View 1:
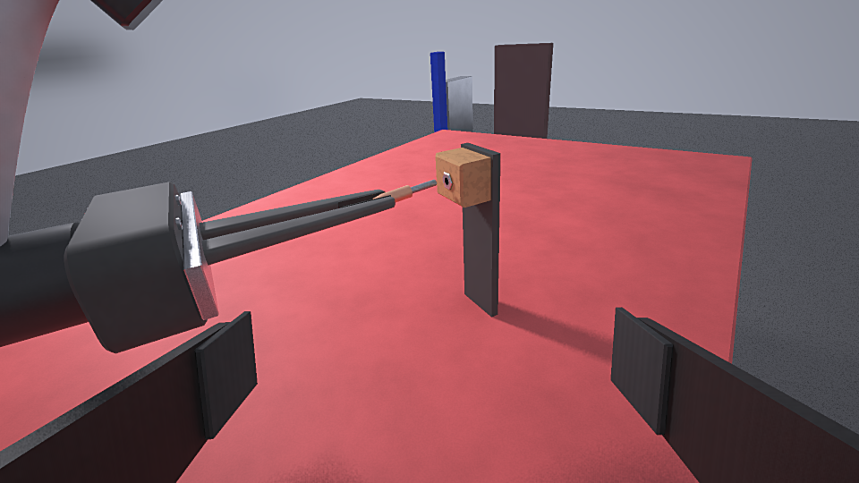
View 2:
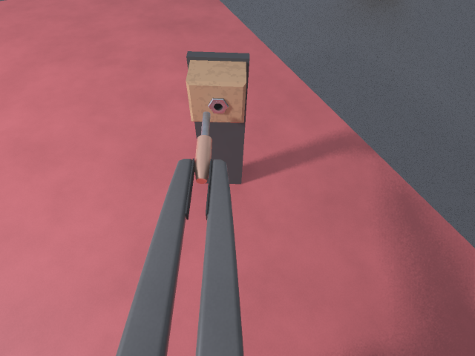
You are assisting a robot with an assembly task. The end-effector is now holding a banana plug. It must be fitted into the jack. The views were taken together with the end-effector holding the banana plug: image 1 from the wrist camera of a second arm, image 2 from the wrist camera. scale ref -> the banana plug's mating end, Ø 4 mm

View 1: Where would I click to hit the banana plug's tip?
(435, 182)

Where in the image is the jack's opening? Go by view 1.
(446, 181)

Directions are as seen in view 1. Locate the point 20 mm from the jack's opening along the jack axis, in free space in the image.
(416, 188)

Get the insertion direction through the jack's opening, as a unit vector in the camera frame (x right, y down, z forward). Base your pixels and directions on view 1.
[0.87, -0.27, 0.41]

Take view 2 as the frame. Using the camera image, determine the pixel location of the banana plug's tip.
(206, 113)

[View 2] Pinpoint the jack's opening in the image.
(218, 106)

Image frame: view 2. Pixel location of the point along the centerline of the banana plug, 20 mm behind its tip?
(204, 143)

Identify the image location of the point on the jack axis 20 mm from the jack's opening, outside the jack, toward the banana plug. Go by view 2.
(216, 133)

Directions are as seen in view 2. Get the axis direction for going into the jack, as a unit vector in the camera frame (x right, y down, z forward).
[0.01, -0.79, 0.61]

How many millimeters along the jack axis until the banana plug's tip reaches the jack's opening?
4.1 mm

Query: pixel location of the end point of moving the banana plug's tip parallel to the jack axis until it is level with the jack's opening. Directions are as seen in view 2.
(207, 108)

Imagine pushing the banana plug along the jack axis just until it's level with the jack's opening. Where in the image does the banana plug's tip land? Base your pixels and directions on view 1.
(441, 180)

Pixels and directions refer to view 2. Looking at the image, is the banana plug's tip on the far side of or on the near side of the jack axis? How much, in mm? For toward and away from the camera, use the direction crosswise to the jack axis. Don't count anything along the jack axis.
1.9 mm to the far side

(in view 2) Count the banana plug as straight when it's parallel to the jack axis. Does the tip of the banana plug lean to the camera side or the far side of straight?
It leans to the camera side, by 5°.

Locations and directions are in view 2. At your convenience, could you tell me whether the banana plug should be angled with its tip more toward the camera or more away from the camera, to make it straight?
Away

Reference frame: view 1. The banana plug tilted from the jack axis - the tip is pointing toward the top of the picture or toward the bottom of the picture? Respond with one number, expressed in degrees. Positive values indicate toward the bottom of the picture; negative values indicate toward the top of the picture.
-5

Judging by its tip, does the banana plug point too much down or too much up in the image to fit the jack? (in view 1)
up
